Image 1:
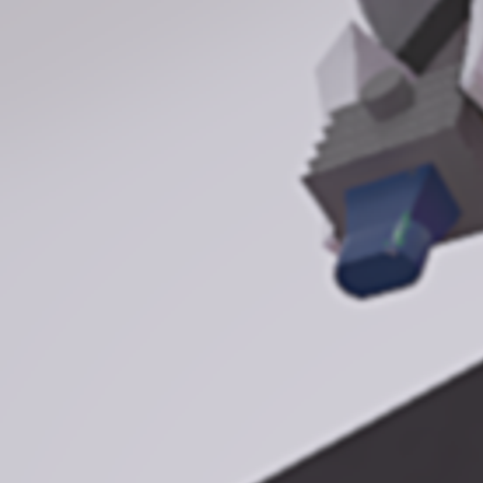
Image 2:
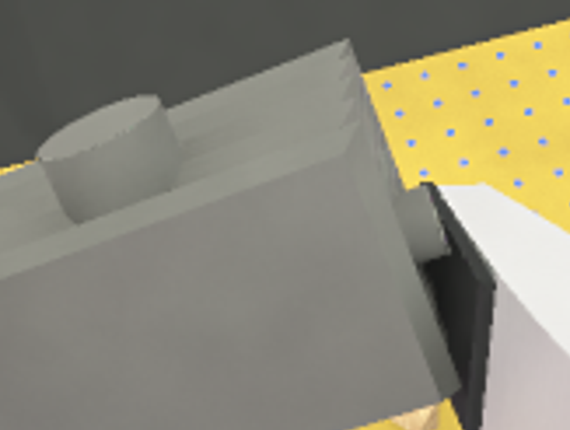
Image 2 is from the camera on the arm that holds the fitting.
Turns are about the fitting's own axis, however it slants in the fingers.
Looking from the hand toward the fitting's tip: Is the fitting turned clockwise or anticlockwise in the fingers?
anticlockwise
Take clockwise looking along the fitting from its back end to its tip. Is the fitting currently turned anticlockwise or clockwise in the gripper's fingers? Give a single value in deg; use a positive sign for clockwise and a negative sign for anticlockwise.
-23
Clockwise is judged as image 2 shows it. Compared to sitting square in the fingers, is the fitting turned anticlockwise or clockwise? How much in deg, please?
anticlockwise, 23 deg
